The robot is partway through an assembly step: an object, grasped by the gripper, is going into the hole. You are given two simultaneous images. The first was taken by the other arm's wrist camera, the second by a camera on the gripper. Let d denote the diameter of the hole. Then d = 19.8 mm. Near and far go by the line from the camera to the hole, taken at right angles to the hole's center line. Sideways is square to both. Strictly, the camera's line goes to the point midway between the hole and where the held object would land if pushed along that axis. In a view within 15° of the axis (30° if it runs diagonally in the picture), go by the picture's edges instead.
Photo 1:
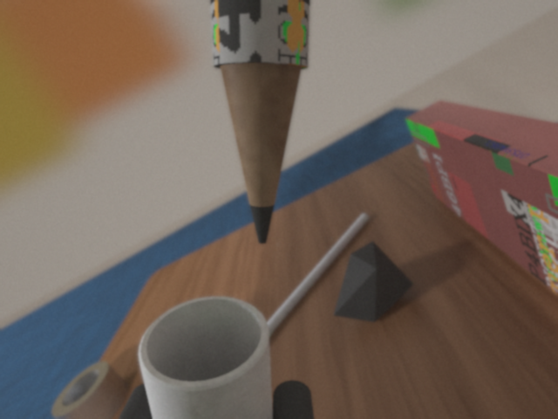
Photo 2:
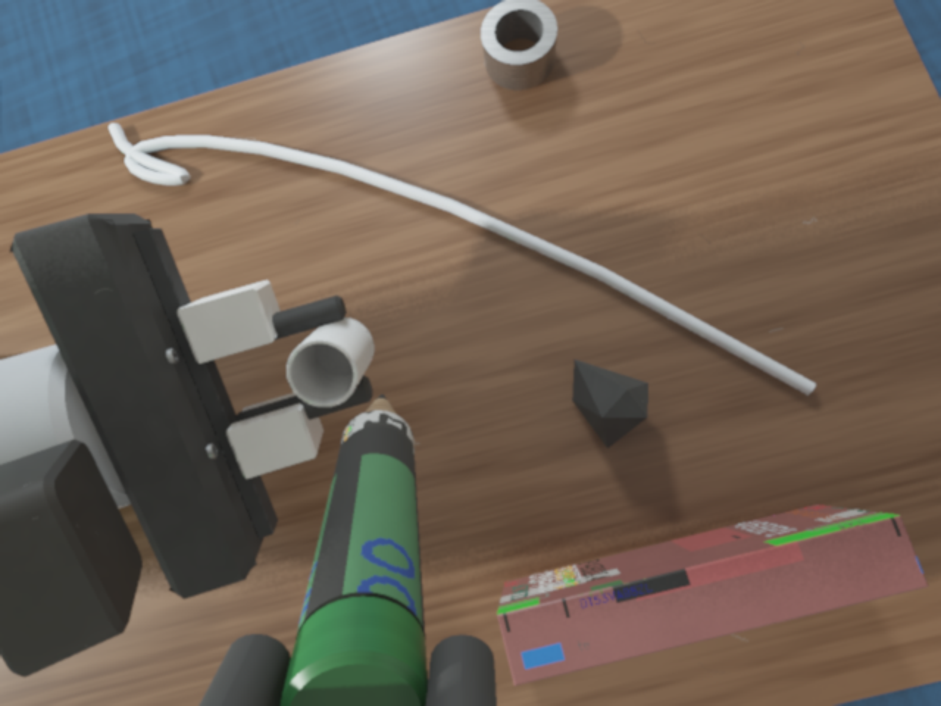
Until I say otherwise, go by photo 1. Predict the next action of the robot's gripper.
Swing the object's tail end 2.6 deg left and 6.1 deg to the near side, pivoting on its leading end. Move the object 12.3 mm left and 16.3 mm to the near side. Then slide it straight in.
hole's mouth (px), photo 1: (205, 334)
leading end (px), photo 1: (262, 242)
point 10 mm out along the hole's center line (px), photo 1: (199, 287)
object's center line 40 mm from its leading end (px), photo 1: (260, 37)
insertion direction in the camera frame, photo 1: [0.02, 0.92, 0.39]
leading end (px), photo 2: (382, 396)
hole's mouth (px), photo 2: (321, 373)
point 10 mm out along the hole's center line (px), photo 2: (313, 383)
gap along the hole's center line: 8.4 mm
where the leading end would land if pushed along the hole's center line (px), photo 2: (385, 388)
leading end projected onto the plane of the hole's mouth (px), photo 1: (263, 275)
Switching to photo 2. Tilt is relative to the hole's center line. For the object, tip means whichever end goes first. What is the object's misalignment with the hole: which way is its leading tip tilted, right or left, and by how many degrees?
Left, 5.5 degrees
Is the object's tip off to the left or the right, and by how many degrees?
The left, 5.5°
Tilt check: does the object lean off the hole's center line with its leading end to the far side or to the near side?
far side
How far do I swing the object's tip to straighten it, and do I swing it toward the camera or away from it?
3.6°, toward the camera
